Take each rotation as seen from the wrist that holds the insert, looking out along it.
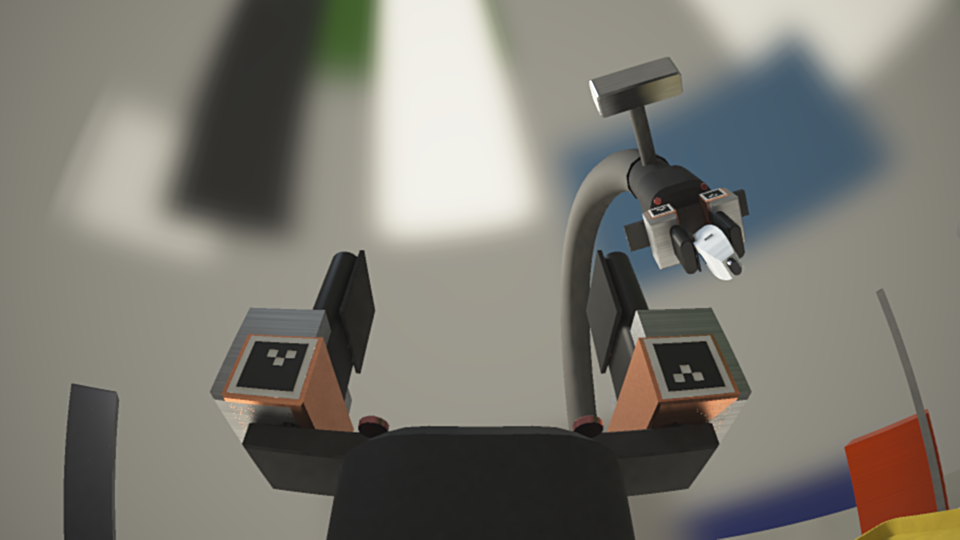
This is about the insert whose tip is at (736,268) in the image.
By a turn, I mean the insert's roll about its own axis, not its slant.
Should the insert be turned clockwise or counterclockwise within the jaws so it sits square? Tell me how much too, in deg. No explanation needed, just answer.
Counterclockwise, 19 deg

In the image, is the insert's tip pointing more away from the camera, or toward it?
Toward
